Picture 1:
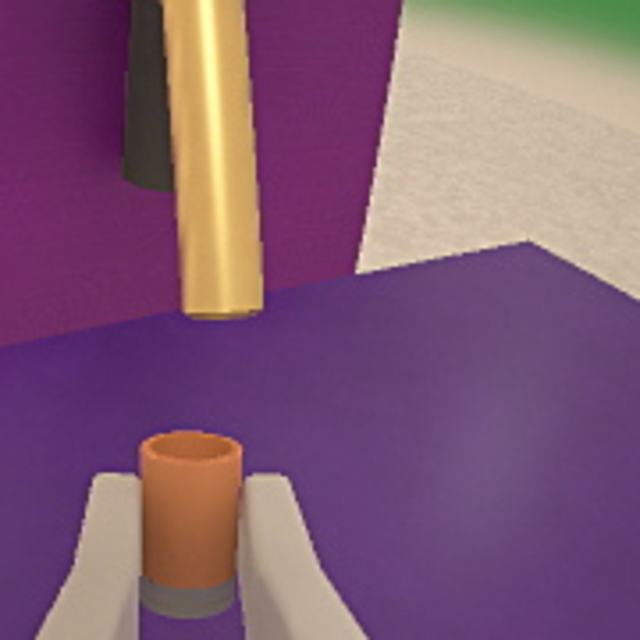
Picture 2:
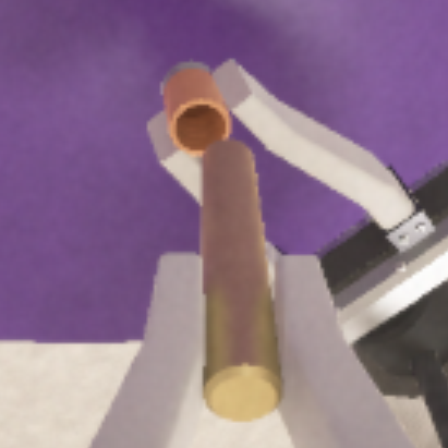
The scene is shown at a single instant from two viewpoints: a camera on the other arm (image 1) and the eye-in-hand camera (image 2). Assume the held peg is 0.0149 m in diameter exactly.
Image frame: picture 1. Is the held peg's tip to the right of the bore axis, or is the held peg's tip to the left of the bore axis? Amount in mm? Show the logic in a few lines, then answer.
Tip at [223, 316], bore at [191, 446]
Gap along the axis ≈ 25.3 mm
Pushed straight in, it lands at [218, 448]
Its miss has a component of 26.7 px right
Scale that way ≈ 5.28 px/mm
Offset = 26.7 / 5.28 = 5.1 mm
=> 5.1 mm right
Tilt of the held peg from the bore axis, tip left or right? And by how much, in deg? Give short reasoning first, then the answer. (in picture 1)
Tip at [223, 316]
50 mm back along its center line: [206, 44]
If it were straight, that would be at [230, 40]
The difference has a component of 23.7 px left
At about 5.54 px/mm, that's 23.7 / 5.54 = 4.3 mm
Its rear end leans asin(4.3 / 50) = 5° that way, so its tip points right
=> 5° right
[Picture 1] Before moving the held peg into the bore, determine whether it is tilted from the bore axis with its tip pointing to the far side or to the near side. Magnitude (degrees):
4° to the near side
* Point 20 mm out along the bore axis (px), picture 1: [195, 342]
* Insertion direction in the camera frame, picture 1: [-0.02, 0.98, 0.20]
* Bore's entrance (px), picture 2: [200, 128]
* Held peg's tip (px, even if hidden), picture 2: [227, 160]
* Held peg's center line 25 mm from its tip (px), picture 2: [230, 206]
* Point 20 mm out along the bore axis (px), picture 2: [208, 158]
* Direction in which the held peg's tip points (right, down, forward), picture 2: [0.01, -0.46, 0.89]
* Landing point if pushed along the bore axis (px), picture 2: [215, 121]
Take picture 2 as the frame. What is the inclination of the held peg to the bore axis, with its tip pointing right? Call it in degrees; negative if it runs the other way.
6
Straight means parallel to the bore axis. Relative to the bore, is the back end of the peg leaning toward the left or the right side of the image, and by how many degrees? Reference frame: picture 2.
Toward the left side, 6 degrees
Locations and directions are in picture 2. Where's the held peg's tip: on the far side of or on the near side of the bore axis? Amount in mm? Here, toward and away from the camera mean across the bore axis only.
0.8 mm to the near side
